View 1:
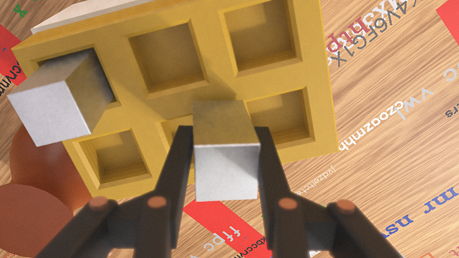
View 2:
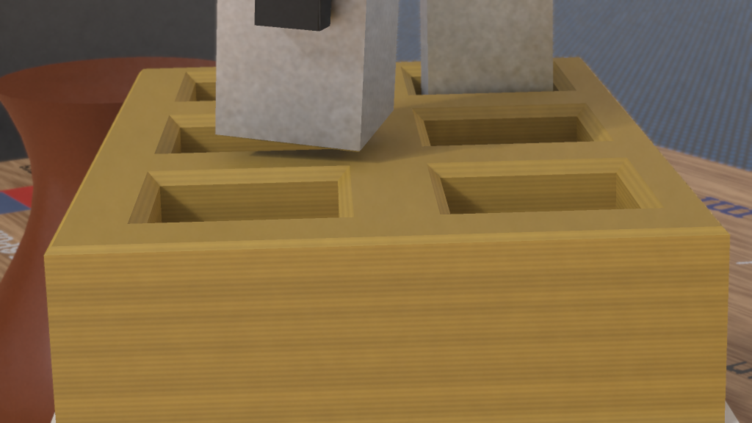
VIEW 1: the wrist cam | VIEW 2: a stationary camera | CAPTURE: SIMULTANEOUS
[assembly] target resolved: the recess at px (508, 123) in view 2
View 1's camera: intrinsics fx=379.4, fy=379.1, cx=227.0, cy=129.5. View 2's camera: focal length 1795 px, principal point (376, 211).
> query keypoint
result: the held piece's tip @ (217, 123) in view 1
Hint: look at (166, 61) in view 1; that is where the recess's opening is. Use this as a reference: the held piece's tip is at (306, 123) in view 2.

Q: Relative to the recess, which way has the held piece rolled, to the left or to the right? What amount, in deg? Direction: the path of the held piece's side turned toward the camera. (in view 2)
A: Left, 15 degrees
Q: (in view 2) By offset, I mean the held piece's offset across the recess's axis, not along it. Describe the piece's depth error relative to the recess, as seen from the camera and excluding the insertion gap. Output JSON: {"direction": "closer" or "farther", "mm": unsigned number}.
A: {"direction": "closer", "mm": 14.9}
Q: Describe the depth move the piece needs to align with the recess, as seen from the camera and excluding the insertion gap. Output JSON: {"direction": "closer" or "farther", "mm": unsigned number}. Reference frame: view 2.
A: {"direction": "farther", "mm": 14.9}
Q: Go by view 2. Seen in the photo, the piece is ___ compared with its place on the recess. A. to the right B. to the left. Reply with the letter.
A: B
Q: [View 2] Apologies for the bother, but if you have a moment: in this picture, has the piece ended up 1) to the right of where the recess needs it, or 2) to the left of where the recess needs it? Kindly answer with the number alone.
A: 2
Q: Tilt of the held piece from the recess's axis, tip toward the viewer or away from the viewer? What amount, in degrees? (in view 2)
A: Away, 5 degrees
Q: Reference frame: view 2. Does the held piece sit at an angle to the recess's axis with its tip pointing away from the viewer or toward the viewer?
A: Away
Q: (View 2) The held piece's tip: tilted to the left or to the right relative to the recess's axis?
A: Left
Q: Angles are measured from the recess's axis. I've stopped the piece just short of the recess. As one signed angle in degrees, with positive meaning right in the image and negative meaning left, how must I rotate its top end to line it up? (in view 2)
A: -4°
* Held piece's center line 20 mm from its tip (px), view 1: (221, 143)
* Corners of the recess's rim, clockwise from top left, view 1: (126, 39), (187, 23), (204, 81), (148, 95)
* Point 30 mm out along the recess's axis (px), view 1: (156, 89)
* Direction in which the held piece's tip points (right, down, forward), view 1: [-0.10, -0.41, 0.91]
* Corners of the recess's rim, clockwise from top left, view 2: (423, 109), (576, 105), (600, 138), (433, 143)
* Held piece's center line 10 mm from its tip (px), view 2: (309, 59)
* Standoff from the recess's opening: 3.8 mm
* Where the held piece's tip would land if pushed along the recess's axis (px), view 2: (307, 147)
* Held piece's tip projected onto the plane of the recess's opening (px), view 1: (217, 119)
